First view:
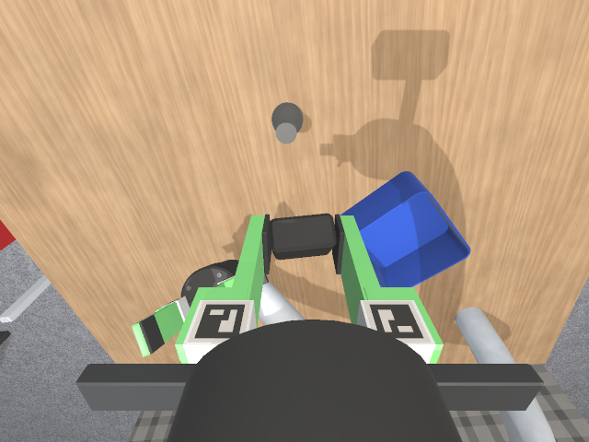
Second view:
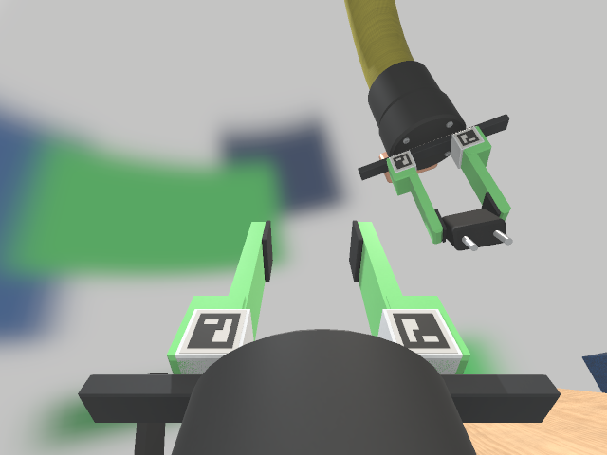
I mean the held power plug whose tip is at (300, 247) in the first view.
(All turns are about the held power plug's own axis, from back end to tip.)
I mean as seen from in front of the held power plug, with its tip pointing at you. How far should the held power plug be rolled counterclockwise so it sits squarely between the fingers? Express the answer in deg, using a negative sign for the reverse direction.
6.0
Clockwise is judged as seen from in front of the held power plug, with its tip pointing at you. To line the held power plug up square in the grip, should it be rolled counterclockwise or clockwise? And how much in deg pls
Counterclockwise, 6.0°
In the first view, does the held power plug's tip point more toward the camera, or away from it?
Away
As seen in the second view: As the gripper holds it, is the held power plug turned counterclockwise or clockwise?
Clockwise
